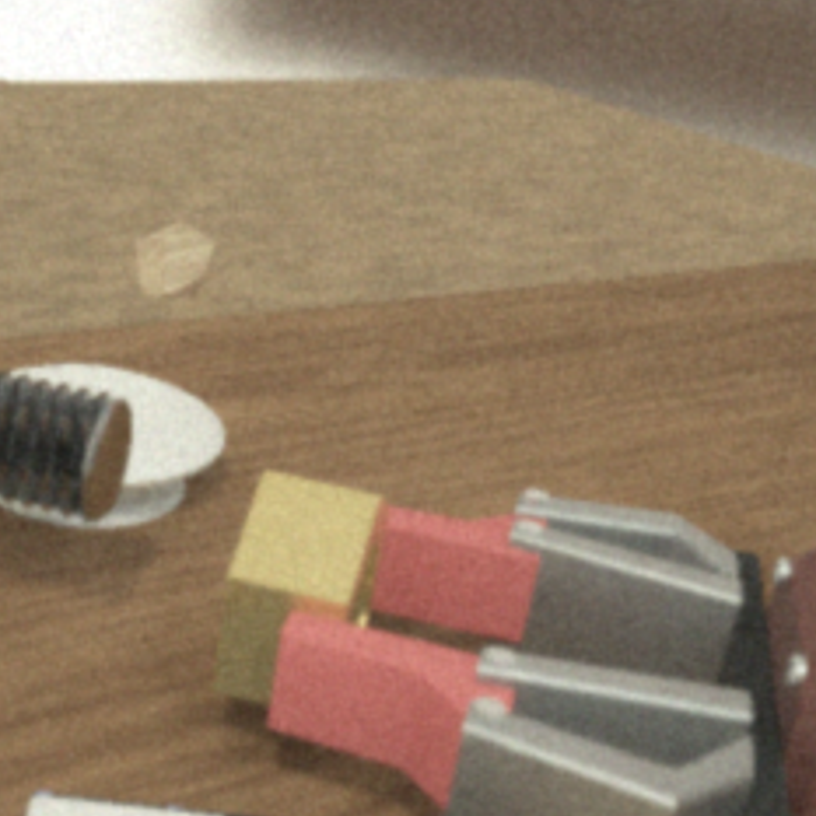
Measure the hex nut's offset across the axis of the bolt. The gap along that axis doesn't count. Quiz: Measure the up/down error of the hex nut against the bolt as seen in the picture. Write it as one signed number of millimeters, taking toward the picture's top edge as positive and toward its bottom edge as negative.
-15.8 mm

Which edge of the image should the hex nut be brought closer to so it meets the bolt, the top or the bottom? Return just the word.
top

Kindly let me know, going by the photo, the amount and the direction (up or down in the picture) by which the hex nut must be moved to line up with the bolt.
Up, 15.8 mm

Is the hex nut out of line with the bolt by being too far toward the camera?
No

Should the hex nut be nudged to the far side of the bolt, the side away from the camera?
No

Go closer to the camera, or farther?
Closer.
